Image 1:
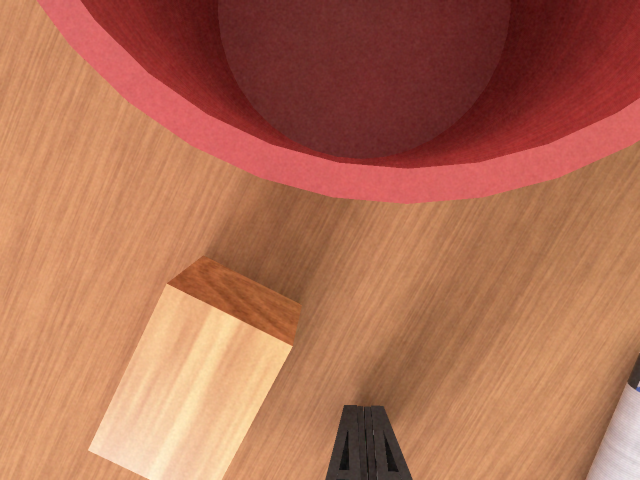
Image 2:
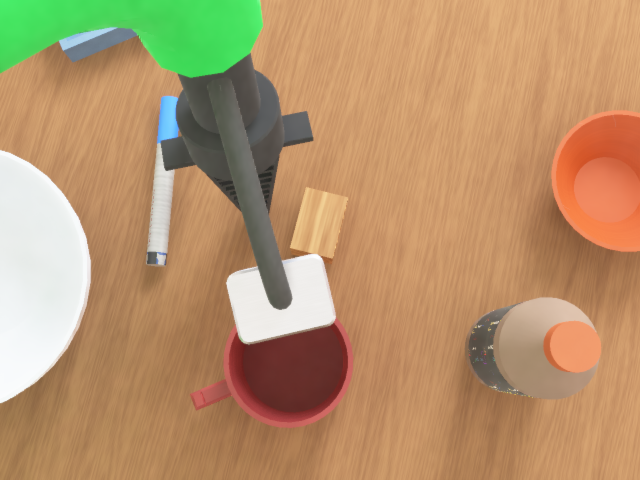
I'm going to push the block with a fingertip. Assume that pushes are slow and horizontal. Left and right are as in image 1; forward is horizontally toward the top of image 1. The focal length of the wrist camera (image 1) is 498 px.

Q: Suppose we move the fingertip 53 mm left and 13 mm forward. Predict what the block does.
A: It slides, and turns clockwise by about 50° (seen from above).

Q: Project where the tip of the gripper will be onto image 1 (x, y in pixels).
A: (191, 386)

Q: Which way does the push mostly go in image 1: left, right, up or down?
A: left

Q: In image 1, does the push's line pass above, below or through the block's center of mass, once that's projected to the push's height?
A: Below it
